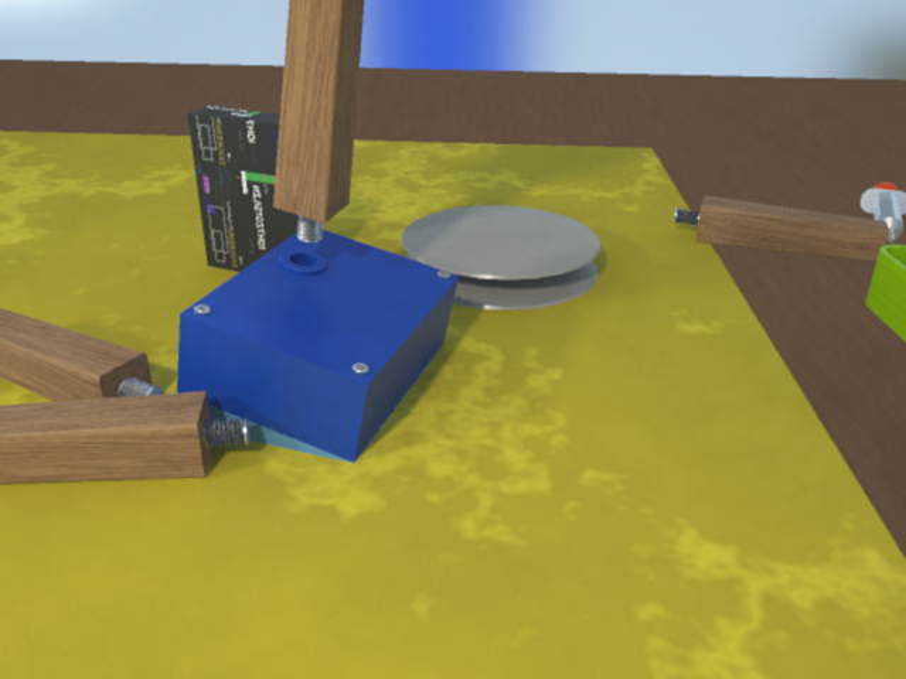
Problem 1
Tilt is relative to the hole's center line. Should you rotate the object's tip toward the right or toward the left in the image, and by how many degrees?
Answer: Toward the left, 2.4°
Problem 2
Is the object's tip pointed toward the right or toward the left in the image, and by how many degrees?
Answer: Toward the right, 2.4°
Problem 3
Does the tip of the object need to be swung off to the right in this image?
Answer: No.
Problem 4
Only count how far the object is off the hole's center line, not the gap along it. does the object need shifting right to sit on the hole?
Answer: no
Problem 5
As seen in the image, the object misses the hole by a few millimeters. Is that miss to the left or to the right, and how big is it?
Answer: To the right, 1.3 mm
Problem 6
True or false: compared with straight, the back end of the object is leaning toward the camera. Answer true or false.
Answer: true
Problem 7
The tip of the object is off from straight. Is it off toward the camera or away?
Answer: away
